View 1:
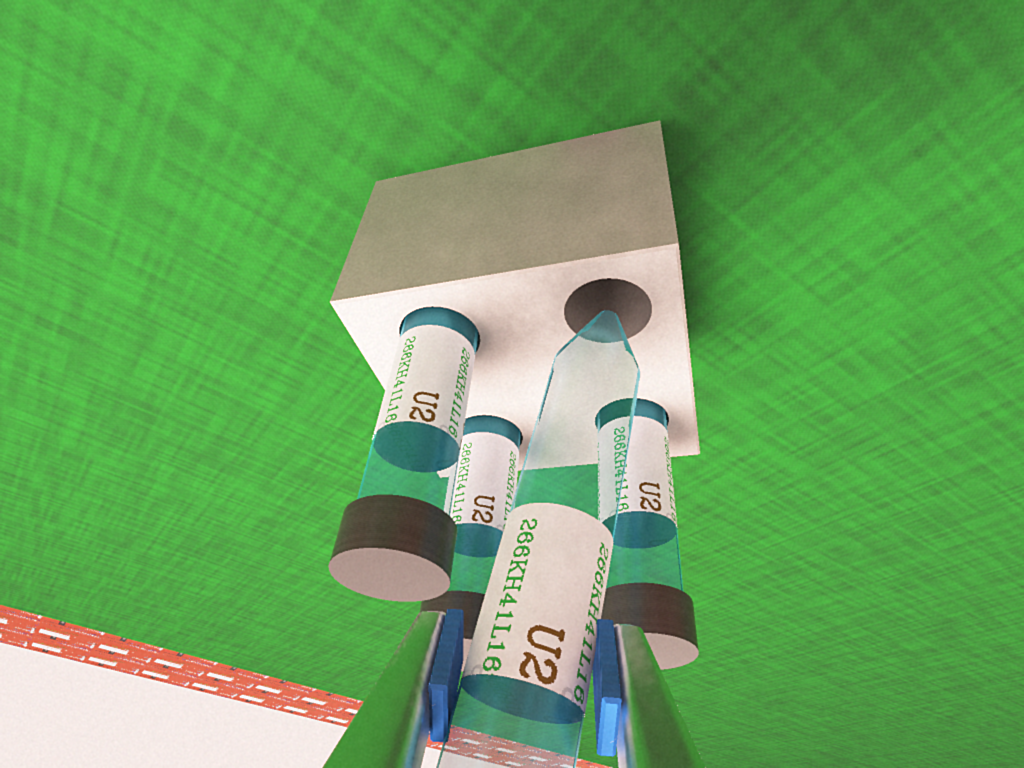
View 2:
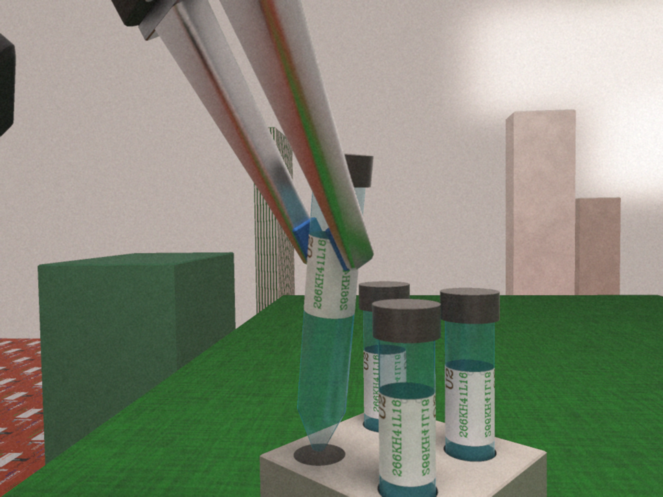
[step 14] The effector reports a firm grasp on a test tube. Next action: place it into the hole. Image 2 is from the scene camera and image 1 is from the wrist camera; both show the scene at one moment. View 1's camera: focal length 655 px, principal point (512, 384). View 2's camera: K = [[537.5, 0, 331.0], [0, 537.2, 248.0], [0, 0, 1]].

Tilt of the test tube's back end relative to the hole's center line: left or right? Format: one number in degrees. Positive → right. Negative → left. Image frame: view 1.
-9.8

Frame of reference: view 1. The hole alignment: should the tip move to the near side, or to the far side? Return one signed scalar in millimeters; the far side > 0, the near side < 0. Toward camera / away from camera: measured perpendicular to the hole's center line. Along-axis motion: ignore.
0

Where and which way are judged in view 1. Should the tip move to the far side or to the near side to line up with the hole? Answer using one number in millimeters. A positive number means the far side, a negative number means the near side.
0
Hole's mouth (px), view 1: (607, 312)
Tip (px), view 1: (608, 318)
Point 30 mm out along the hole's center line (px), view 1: (610, 420)
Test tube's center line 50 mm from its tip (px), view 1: (562, 518)
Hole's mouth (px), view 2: (319, 454)
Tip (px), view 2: (318, 448)
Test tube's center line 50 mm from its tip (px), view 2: (328, 317)
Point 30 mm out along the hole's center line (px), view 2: (318, 373)
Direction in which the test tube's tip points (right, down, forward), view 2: [-0.08, 0.98, 0.19]
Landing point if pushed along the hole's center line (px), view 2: (318, 454)
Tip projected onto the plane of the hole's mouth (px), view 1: (607, 310)

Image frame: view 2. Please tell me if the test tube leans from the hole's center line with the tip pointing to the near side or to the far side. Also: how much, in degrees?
Far side, 8.6°

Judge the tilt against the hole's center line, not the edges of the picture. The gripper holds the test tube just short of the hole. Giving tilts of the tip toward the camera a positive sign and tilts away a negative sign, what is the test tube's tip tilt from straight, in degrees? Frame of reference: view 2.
-8.6°
